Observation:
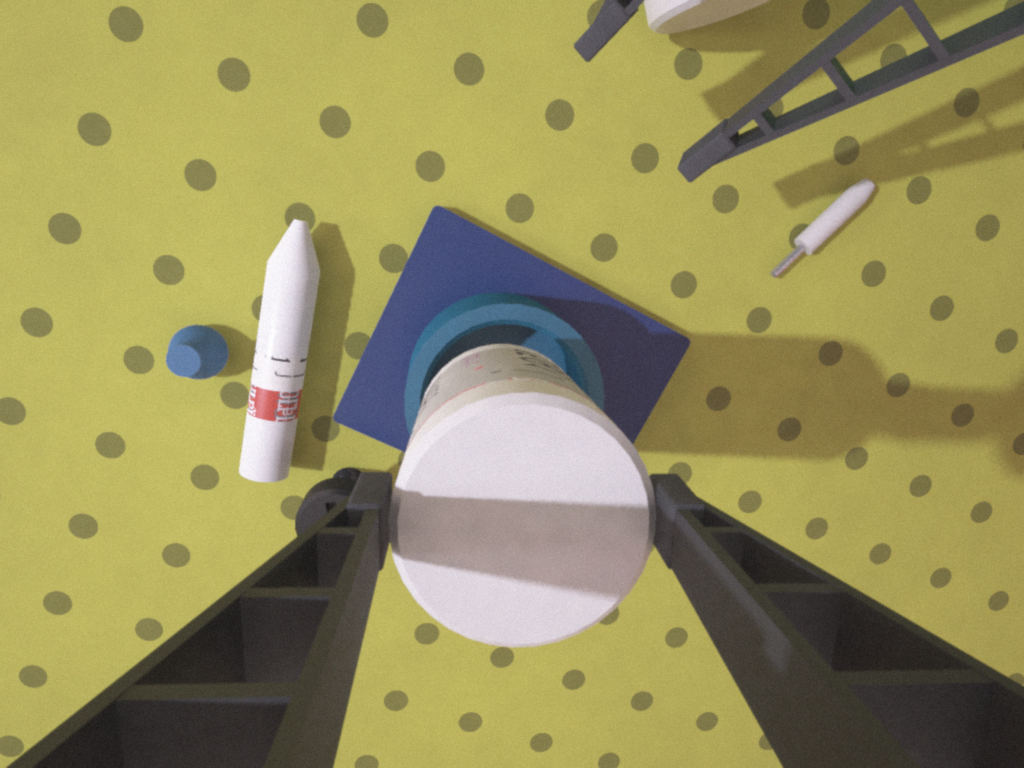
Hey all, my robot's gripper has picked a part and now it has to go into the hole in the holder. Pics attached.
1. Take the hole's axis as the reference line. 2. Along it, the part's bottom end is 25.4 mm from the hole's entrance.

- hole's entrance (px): [505, 404]
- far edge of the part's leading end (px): [524, 491]
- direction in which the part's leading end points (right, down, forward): [-0.07, -0.17, 0.98]
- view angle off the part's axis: 13.8°
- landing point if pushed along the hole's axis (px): [494, 403]
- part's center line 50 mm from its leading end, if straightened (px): [519, 481]
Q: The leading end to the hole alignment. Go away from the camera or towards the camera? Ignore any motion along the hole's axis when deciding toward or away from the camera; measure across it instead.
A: away
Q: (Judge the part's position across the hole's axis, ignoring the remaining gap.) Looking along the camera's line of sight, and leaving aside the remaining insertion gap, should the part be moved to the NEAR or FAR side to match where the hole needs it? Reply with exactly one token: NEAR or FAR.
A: FAR
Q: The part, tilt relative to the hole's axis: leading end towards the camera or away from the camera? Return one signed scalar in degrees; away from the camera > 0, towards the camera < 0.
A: +4.7
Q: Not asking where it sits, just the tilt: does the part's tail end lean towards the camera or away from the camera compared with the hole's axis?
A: towards
